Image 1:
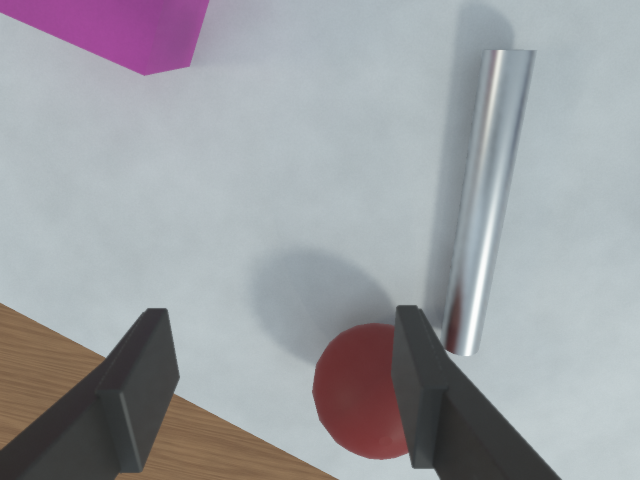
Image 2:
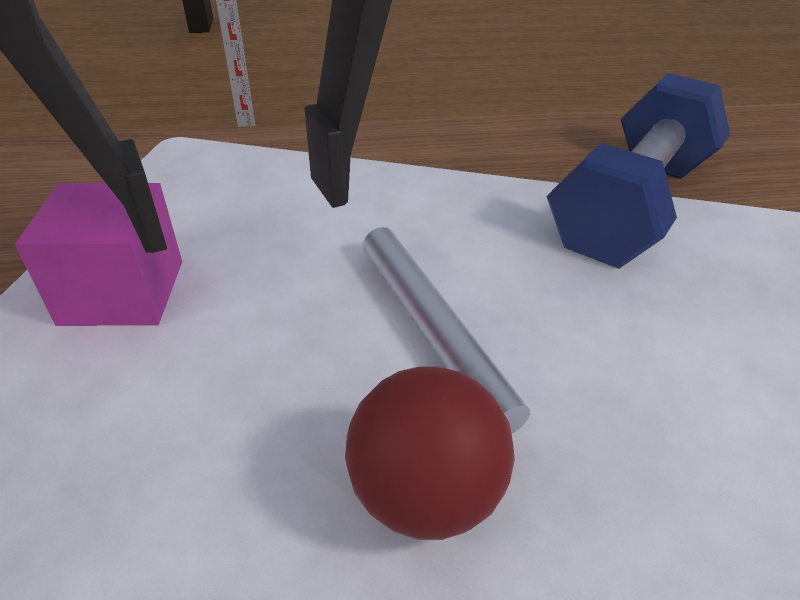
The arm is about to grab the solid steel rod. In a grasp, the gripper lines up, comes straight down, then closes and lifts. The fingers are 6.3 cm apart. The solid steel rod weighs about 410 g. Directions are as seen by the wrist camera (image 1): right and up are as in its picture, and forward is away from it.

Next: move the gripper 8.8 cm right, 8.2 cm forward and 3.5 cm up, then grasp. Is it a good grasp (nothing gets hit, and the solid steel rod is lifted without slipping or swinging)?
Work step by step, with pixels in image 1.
Open fingertips: [416, 229] and [548, 228]
Their height above the table: 1.7 cm
Way in: clear.
The fingers overlap it by 0.4 cm from their tips.
They meet a corner or a slope.
That's too steep for friction to hold.
Answer: No.

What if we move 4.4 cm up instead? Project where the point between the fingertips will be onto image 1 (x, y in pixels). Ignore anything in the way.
[284, 189]

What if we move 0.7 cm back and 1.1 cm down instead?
[281, 388]

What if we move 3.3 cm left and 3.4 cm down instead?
[168, 460]

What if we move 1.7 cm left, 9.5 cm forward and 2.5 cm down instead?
[266, 348]

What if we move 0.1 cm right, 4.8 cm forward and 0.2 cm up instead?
[297, 309]

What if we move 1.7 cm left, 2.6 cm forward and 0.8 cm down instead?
[242, 349]

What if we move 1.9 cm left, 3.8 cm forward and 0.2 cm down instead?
[240, 324]

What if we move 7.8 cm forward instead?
[297, 303]
